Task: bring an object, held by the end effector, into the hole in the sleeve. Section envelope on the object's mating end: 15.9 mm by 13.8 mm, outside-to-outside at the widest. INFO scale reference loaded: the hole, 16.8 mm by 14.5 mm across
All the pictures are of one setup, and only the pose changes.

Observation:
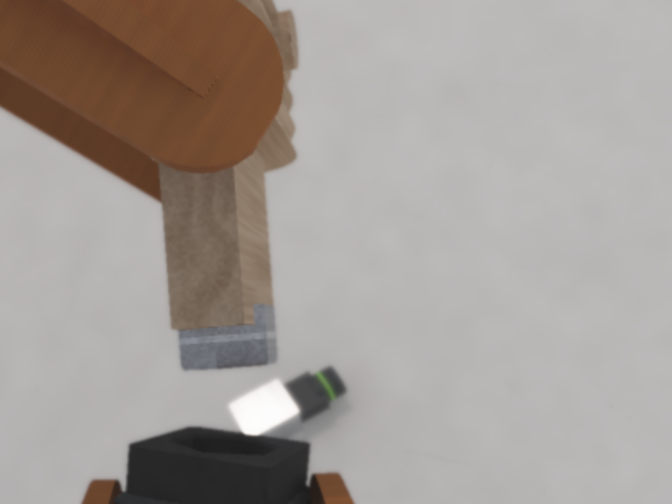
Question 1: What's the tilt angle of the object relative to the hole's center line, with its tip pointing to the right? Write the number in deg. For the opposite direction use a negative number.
9
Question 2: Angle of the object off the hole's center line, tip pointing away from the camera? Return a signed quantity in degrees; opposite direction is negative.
-2
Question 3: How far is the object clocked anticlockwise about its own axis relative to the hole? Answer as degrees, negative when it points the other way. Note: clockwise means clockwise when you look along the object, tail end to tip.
6
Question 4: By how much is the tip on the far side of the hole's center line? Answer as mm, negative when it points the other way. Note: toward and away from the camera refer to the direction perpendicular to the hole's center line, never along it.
0.2
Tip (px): [230, 367]
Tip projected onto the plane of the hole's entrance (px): [224, 443]
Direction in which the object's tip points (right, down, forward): [0.07, 1.00, 0.03]
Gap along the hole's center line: 12.1 mm

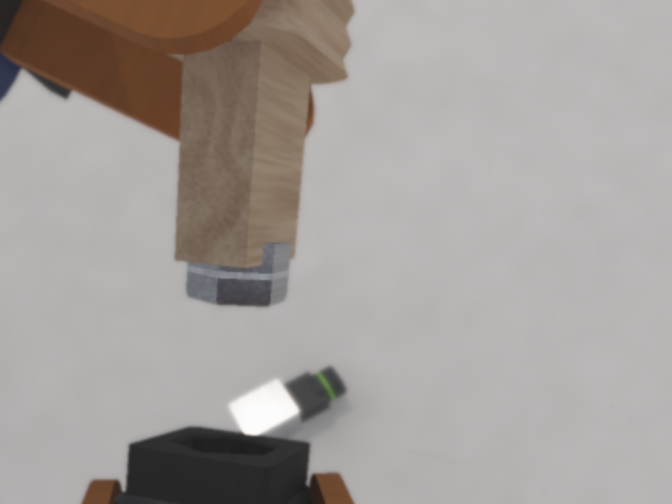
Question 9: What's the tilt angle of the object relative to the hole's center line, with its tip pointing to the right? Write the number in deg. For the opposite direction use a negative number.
1
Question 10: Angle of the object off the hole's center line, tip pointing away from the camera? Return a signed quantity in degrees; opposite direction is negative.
10
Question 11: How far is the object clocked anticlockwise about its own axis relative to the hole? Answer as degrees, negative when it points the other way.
-1
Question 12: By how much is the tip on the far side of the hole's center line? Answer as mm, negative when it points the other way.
0.0
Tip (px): [236, 299]
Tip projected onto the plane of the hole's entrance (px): [224, 443]
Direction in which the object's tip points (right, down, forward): [-0.06, 0.97, 0.24]
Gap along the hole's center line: 22.7 mm

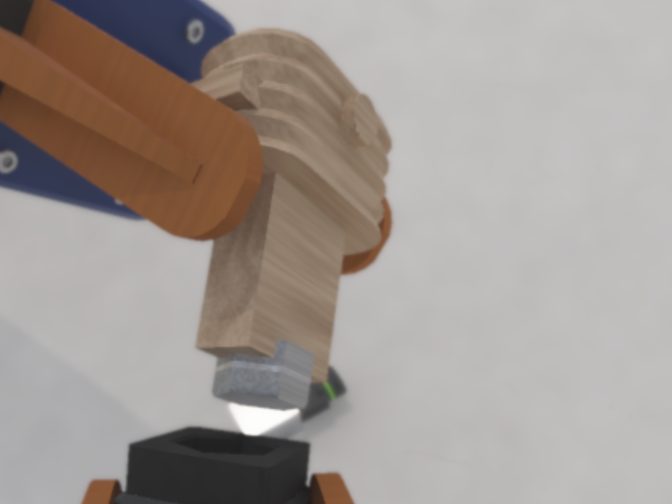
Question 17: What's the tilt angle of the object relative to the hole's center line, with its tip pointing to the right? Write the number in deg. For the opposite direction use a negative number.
-4
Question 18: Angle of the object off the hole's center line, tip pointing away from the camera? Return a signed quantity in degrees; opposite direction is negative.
-16
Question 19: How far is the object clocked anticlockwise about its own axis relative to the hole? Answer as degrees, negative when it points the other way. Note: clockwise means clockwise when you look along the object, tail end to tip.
-20
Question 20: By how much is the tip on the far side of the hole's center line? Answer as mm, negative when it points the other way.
4.6
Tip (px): [257, 402]
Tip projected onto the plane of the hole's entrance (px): [254, 441]
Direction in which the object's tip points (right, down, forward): [-0.16, 0.97, -0.20]
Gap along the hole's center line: 6.4 mm

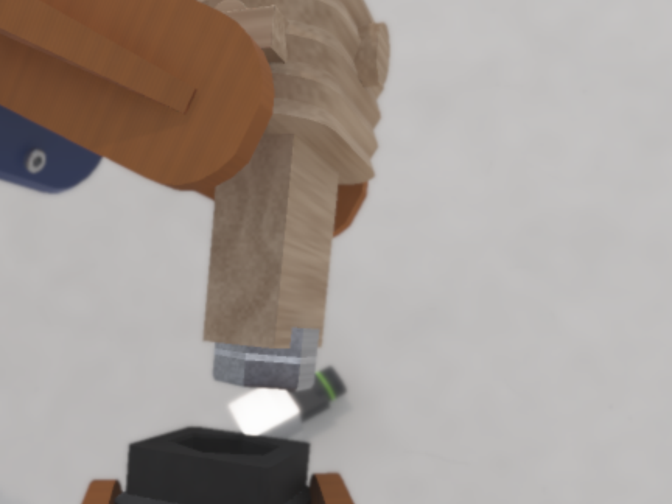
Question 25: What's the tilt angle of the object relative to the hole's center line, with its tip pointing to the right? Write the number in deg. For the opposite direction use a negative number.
0
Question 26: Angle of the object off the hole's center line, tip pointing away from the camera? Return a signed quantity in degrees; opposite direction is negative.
0
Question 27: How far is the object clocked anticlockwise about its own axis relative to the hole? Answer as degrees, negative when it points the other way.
-3
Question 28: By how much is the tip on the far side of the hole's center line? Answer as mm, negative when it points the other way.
-1.7
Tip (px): [263, 384]
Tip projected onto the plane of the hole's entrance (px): [257, 448]
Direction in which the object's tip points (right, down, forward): [-0.09, 0.99, 0.07]
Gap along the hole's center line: 10.0 mm
